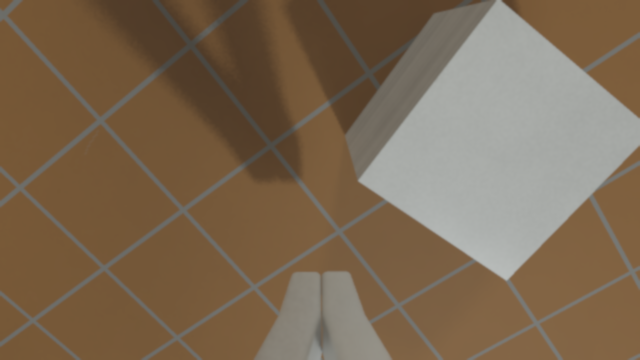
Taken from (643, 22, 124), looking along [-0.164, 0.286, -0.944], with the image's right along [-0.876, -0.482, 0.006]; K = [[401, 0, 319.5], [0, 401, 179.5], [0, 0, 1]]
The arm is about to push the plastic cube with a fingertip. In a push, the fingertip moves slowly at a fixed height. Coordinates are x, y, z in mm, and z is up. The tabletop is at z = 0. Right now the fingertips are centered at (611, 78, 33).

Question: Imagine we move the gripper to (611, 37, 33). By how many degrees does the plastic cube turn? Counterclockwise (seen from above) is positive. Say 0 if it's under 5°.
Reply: -17

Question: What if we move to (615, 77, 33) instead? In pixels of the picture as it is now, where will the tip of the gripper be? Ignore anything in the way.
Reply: (310, 285)

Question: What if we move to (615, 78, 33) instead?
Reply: (309, 289)

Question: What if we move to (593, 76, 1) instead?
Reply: (370, 257)

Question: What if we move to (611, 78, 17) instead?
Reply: (320, 262)

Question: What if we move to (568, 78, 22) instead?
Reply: (443, 331)

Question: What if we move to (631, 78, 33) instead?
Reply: (254, 263)
